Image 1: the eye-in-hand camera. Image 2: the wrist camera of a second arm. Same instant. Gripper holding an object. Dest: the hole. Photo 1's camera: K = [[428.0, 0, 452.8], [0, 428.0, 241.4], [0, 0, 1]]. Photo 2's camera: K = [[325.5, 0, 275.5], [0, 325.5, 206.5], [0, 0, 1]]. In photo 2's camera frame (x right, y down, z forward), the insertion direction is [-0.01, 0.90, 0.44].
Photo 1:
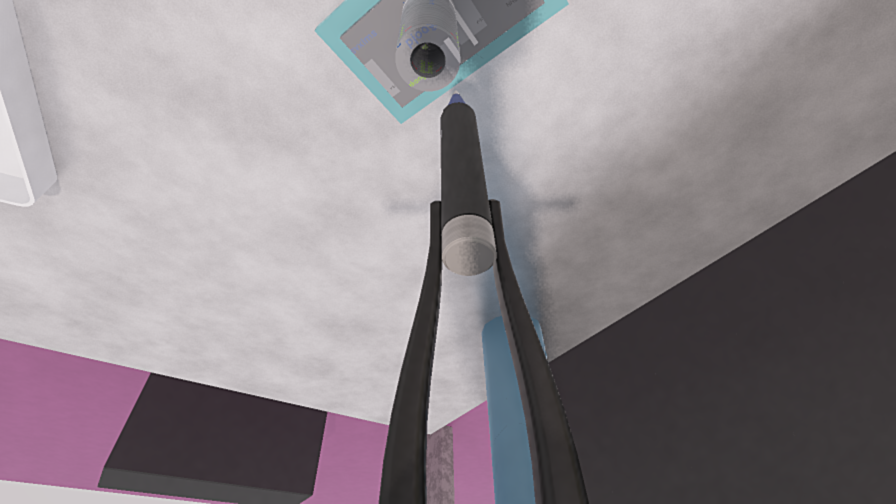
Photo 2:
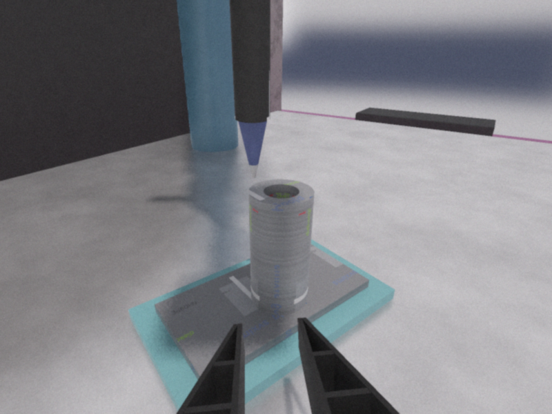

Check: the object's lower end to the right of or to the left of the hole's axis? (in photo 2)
left

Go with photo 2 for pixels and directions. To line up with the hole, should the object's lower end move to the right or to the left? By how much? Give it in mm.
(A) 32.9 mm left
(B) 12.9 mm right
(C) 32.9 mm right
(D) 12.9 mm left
B

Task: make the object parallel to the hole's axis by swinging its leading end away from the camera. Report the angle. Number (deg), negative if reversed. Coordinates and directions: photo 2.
-3

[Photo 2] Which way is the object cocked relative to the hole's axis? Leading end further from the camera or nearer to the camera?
further

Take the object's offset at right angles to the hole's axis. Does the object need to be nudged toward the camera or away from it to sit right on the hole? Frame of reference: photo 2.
Toward it

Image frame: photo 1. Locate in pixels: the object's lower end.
[455, 92]

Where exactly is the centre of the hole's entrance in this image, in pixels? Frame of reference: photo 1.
[427, 60]

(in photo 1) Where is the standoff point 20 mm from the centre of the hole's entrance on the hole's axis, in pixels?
[427, 80]

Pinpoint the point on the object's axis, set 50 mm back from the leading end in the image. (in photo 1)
[460, 144]

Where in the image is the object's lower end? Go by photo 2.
[253, 177]

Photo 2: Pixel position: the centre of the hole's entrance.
[281, 190]

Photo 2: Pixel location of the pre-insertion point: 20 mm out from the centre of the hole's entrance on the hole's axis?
[282, 147]

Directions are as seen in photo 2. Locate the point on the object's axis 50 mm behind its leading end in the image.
[251, 66]

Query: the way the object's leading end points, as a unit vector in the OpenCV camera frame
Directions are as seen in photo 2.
[-0.01, 0.87, 0.49]

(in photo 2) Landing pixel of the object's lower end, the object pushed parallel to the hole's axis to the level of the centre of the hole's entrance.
[253, 179]

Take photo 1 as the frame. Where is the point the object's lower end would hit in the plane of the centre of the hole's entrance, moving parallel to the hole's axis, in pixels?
[455, 91]

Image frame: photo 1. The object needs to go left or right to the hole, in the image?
Left

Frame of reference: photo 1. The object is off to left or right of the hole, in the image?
Right

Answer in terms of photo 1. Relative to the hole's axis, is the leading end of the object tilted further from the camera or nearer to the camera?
further
